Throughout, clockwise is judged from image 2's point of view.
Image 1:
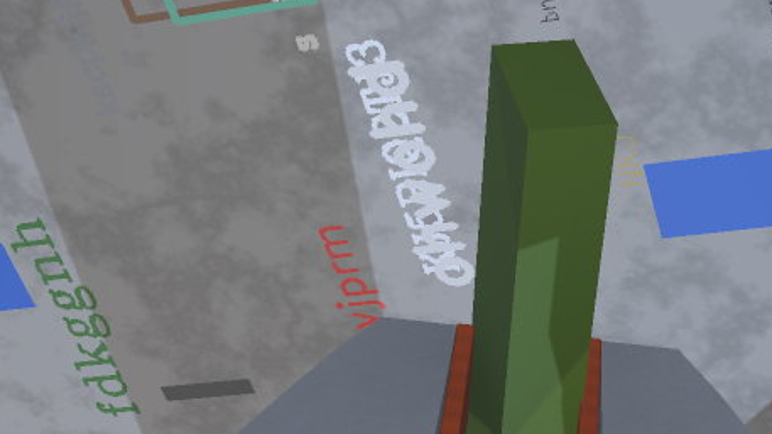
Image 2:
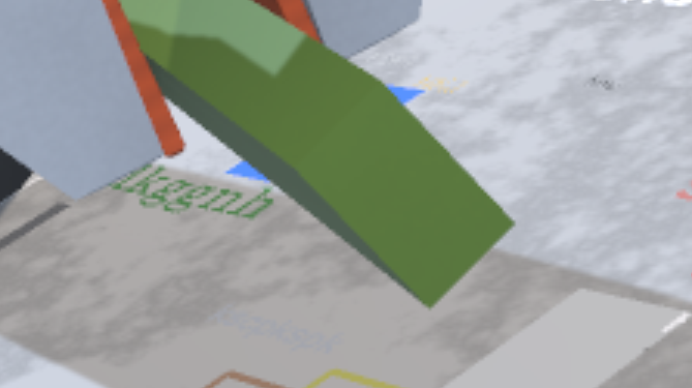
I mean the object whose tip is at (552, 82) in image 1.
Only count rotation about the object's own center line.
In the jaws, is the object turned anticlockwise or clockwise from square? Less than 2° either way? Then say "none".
Anticlockwise
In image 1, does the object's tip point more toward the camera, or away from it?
Toward
